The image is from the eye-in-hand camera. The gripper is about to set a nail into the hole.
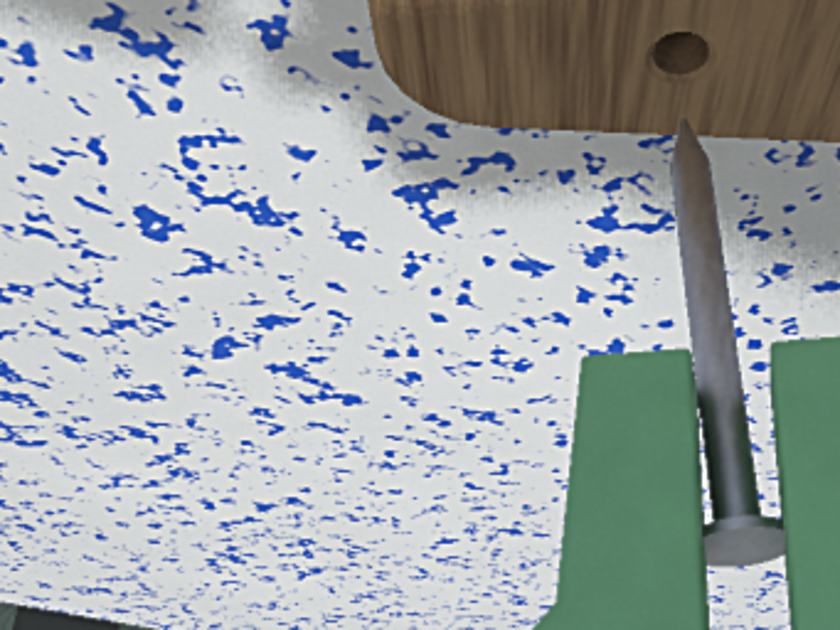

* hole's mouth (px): [681, 58]
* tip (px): [683, 120]
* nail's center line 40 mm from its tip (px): [728, 454]
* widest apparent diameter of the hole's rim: 58 px
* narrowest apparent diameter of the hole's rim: 42 px
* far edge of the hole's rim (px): [682, 79]
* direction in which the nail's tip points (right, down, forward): [-0.07, -0.88, 0.47]
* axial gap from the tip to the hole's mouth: 8.6 mm
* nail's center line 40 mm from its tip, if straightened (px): [702, 466]
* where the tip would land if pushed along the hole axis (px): [680, 59]

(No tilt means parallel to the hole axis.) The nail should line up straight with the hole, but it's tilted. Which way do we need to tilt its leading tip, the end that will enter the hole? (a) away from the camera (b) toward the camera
b

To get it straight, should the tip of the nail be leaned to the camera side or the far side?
Lean it 3.0° to the camera side.

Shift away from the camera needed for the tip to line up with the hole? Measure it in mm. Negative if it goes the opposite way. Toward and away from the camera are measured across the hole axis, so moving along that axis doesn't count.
-0.1

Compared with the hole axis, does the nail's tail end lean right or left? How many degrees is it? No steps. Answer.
right, 3.4°

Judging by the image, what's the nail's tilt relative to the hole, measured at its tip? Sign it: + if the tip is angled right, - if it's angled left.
-3.4°
